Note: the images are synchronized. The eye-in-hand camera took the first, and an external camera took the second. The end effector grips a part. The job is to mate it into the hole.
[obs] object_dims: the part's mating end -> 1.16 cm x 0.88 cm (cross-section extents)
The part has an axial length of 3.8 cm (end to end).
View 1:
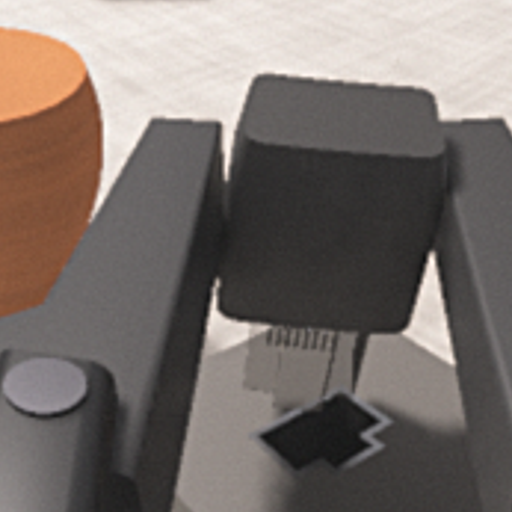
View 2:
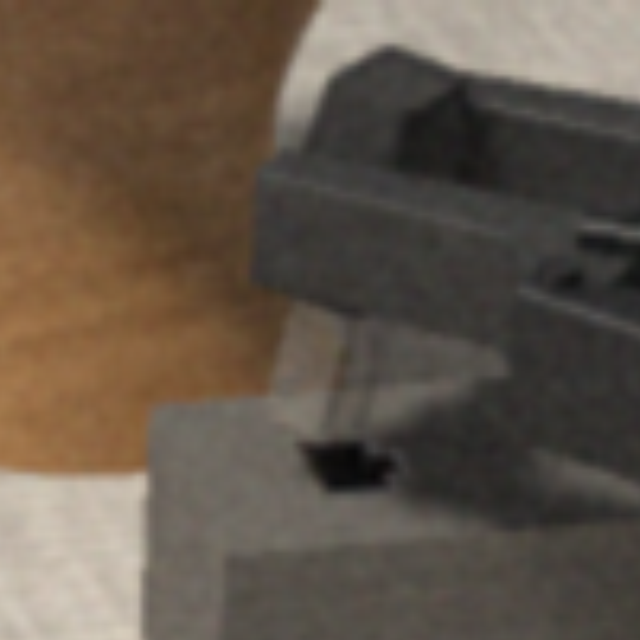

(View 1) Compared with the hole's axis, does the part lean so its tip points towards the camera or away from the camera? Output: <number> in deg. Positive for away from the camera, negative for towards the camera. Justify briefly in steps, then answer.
If it were straight, the part would be seen about 44° from end-on
It's seen about 36° from end-on
Its tail end leans 44 - 36 = 8° towards the camera, so its tip points away from the camera
Answer: 8
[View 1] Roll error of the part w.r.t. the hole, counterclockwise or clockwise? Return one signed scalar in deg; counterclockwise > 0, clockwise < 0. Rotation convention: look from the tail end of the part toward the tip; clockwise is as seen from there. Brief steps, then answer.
Across its tip, its midline runs from (244, 367) to (352, 376)
Matched to the hole, that would run from (254, 394) to (339, 351)
So it's rolled about 40° clockwise
Answer: -40
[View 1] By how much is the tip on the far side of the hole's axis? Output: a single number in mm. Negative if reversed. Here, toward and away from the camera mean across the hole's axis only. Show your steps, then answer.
View 1: tip at (298, 372), hole at (320, 429)
View 2: tip at (312, 414), hole at (346, 467)
Let g be the gap along the axis, d the offset away from view 1's camera, and s the offset to the right in view 1
s ≈ -2.3 mm
In view 1 it looks 6.8 mm out along the axis: 0.65 g + 0.76 d + 0.01 s = 6.8
In view 2 it looks -4.1 mm across the axis (right is positive): -0.92 d + 0.39 s = -4.1
Solving: g = 6.4 mm, d = 3.5 mm
Answer: 3.5
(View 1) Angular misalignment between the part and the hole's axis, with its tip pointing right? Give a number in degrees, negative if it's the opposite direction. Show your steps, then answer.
Tip at (298, 372)
30 mm back along its center line: (332, 183)
If it were straight, that would be at (295, 154)
The difference has a component of 36.9 px right
At about 11.11 px/mm, that's 36.9 / 11.11 = 3.3 mm
Its tail end leans asin(3.3 / 30) = 6° that way, so its tip points left
Answer: -6
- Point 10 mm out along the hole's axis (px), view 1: (320, 372)
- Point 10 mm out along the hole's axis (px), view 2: (352, 381)
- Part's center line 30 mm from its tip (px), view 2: (380, 150)
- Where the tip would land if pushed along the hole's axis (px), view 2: (308, 468)
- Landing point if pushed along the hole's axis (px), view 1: (299, 408)
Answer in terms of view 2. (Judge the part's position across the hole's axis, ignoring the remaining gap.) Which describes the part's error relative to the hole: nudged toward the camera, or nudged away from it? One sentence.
It's nudged toward the camera.
